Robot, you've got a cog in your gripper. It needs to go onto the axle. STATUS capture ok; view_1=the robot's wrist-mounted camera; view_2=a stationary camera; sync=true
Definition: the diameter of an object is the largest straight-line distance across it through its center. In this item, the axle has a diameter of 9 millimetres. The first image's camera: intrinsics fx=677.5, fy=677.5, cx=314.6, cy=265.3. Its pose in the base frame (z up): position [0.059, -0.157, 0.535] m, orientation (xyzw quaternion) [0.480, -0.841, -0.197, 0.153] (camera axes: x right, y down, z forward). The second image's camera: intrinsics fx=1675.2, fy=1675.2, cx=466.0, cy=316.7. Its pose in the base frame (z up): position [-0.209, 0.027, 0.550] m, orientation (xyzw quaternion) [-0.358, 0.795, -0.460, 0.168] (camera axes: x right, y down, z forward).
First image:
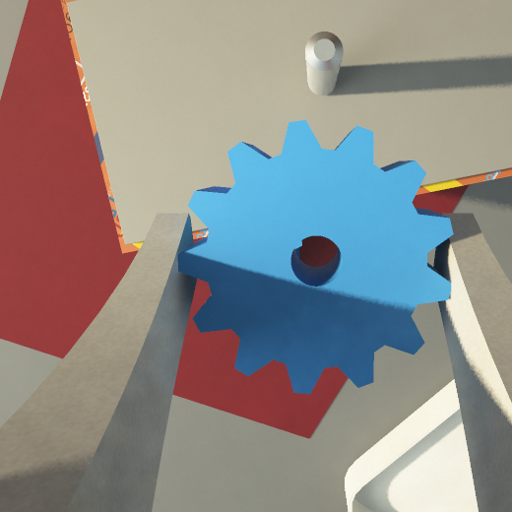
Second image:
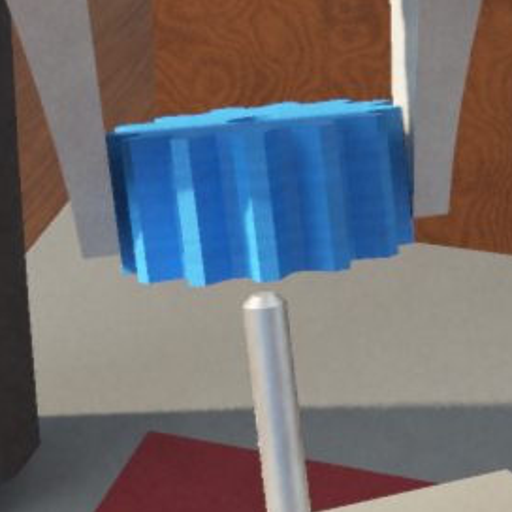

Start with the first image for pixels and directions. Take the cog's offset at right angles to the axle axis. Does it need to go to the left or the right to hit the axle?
right
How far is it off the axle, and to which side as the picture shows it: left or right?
2 mm to the left
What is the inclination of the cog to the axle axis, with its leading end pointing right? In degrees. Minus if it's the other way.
0
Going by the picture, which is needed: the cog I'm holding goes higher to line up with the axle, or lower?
higher
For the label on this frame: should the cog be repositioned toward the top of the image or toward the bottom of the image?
Top
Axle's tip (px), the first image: [324, 49]
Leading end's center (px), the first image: [316, 245]
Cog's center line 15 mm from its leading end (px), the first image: [316, 254]
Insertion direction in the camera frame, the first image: [0.00, -0.15, 0.99]
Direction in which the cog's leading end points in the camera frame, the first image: [0.00, -0.15, 0.99]
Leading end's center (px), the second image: [269, 254]
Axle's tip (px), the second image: [263, 294]
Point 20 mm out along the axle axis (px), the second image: [252, 197]
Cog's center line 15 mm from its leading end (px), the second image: [259, 169]
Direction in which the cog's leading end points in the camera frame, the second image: [0.09, 0.97, 0.22]
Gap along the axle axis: 16 mm
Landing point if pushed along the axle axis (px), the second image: [279, 340]
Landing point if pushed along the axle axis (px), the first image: [316, 237]
